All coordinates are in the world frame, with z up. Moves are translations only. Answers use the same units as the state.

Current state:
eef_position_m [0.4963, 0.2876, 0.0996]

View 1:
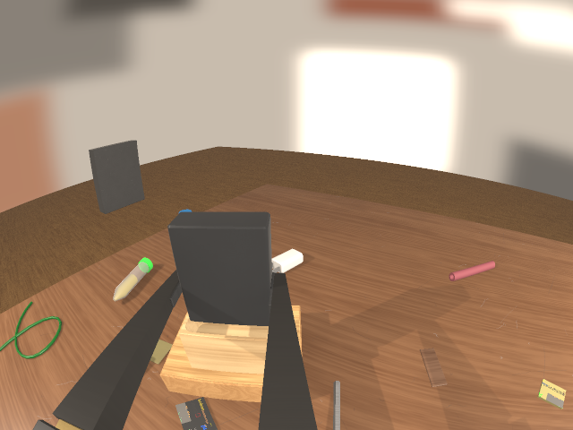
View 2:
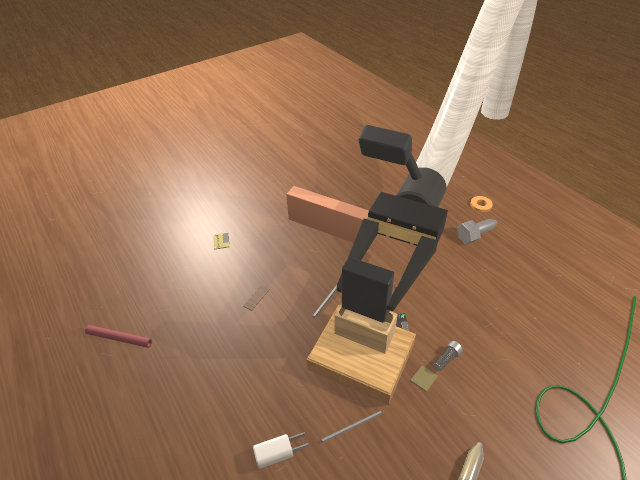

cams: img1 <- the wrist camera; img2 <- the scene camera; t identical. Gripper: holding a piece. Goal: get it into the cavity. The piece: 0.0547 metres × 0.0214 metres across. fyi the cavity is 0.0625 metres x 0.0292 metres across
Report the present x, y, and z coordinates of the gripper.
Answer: [0.4963, 0.2876, 0.0996]
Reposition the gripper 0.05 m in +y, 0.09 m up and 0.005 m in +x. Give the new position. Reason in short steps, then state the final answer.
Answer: Now at [0.4963, 0.2876, 0.0996]
Move by [0.0050, 0.0500, 0.0900]
x: 0.4963 + 0.0050 = 0.5013
y: 0.2876 + 0.0500 = 0.3376
z: 0.0996 + 0.0900 = 0.1896
So: [0.5013, 0.3376, 0.1896]
